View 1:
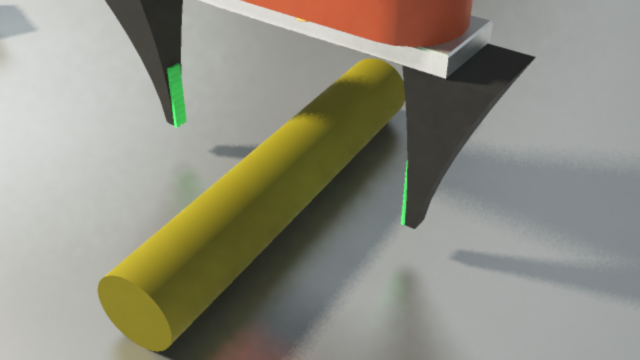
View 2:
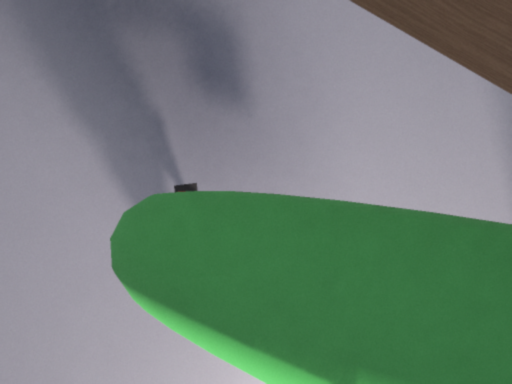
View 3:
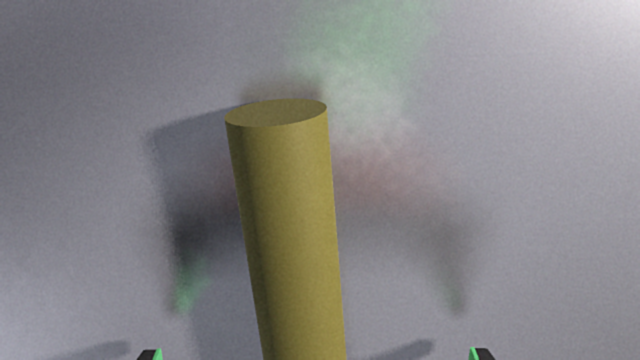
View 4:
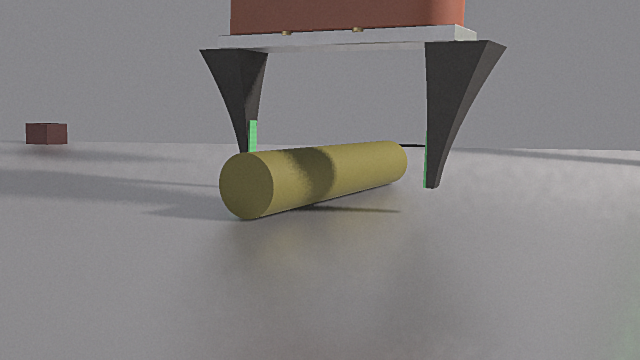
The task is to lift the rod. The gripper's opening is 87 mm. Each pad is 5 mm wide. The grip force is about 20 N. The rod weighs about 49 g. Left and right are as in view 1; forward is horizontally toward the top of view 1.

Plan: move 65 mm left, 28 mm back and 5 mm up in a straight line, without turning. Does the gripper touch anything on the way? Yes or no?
Yes
